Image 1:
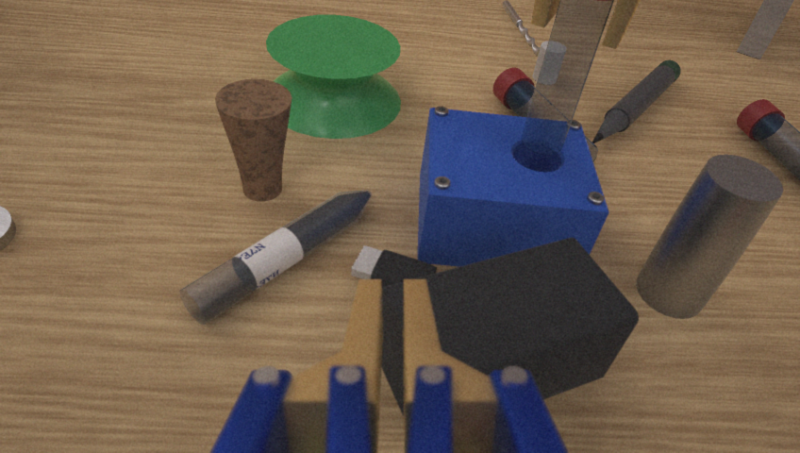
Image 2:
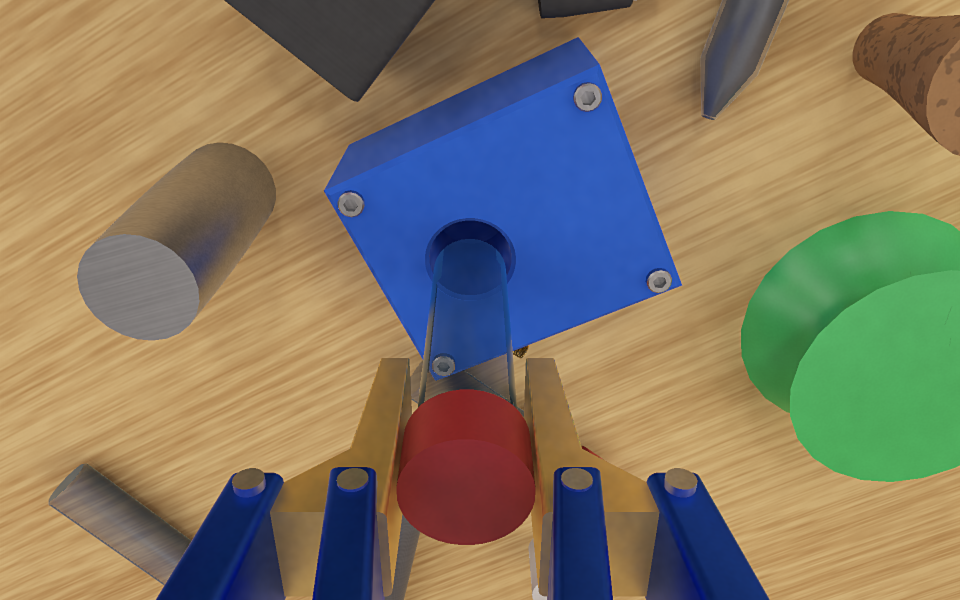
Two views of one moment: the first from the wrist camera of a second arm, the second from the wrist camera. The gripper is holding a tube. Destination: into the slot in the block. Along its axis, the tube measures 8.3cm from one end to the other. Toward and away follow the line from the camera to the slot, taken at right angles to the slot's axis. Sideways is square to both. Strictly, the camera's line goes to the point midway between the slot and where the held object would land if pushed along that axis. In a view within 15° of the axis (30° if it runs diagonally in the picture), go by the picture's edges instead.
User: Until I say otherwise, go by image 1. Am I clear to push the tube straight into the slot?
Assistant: Yes. It's lined up and straight, so slide it straight in.
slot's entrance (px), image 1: [537, 155]
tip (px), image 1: [541, 143]
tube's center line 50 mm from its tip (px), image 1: [574, 38]
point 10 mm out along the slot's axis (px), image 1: [543, 137]
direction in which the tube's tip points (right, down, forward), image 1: [-0.09, 0.71, 0.69]
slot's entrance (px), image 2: [470, 260]
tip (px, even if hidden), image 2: [469, 270]
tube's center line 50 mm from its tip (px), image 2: [468, 379]
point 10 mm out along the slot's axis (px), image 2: [470, 277]
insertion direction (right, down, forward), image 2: [0.00, -0.46, 0.89]
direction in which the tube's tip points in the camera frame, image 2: [0.00, -0.46, 0.89]
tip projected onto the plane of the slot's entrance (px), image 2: [470, 259]
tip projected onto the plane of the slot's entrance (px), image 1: [537, 155]
